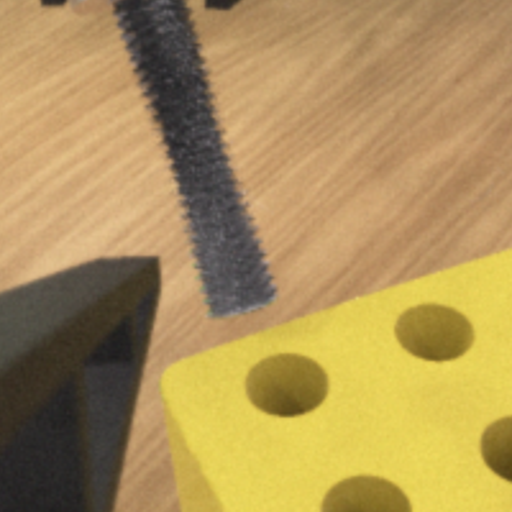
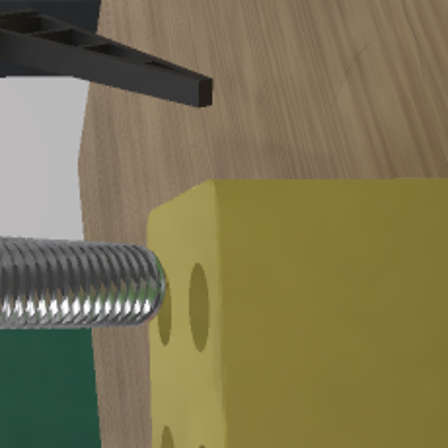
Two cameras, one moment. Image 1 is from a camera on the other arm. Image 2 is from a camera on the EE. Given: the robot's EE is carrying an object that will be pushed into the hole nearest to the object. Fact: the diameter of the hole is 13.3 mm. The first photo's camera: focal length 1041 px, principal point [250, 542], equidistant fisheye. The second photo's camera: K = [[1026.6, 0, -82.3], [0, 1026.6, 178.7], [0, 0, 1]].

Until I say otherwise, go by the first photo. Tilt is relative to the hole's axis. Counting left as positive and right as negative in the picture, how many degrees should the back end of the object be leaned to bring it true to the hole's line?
-14°
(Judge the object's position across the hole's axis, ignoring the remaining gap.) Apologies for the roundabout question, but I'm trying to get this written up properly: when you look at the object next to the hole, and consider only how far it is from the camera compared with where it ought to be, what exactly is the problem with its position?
It's too far from the camera
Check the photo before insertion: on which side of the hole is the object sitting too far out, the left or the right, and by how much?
The left, 6.0 mm
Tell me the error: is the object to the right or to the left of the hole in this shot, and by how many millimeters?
To the left, 6.0 millimeters
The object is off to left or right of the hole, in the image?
Left
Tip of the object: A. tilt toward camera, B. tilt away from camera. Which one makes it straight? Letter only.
B
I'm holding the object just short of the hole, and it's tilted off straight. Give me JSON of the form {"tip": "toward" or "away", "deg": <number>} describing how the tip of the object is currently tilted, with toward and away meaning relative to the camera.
{"tip": "toward", "deg": 36}
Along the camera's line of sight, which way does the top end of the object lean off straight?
Away from the camera
